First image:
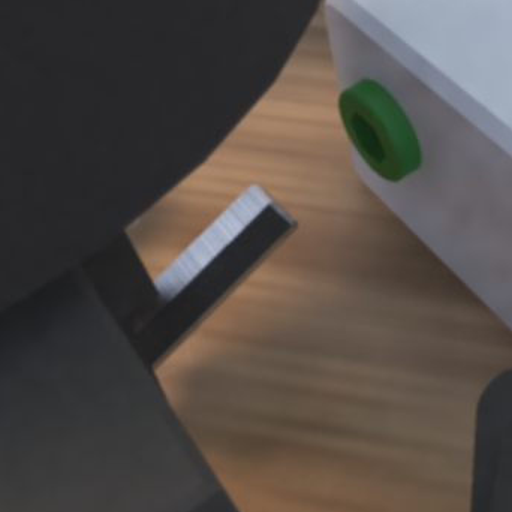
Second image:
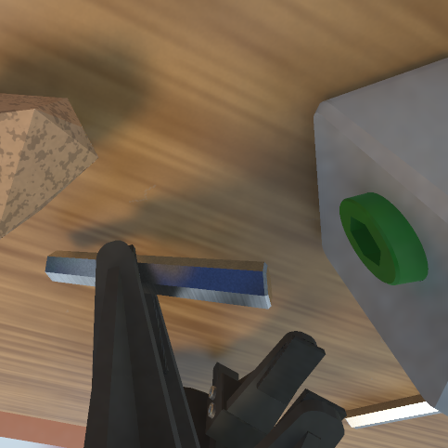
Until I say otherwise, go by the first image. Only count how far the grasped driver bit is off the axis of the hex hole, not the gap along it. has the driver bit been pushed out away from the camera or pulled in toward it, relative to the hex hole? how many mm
pulled in toward the camera, 4.6 mm

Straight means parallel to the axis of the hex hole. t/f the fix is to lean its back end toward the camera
true

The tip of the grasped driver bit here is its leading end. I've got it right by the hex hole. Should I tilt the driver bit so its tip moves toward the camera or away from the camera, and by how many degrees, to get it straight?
Tip away from the camera, 15°

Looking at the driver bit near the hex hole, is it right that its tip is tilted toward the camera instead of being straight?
Yes

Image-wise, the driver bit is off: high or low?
Low

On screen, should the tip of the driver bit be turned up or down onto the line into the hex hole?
down
